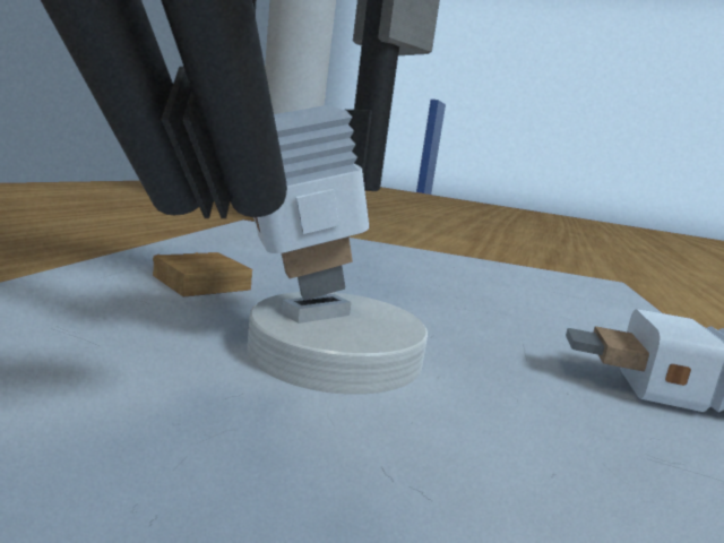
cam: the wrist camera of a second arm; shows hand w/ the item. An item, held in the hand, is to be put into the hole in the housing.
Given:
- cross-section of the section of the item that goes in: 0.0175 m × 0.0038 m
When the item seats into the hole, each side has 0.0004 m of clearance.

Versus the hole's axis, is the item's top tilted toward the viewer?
yes
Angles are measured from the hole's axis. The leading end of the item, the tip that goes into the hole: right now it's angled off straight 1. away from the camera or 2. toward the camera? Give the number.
1
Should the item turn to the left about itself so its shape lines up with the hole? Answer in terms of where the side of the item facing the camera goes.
no
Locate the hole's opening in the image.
[317, 300]
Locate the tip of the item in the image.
[323, 293]
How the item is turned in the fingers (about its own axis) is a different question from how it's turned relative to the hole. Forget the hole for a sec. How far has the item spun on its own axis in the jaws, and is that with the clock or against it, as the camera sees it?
20.9 degrees with the clock
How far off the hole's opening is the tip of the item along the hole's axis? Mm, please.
3 mm
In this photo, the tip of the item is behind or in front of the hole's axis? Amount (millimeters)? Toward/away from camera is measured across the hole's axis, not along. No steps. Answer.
behind, 1 mm
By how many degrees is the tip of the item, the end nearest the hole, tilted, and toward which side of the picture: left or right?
14.9° to the right
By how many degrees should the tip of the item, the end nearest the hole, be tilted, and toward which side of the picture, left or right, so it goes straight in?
14.9° to the left
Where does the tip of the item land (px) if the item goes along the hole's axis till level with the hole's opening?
[322, 300]
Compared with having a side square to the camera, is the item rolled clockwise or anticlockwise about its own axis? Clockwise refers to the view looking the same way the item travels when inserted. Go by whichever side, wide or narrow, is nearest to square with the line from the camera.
anticlockwise
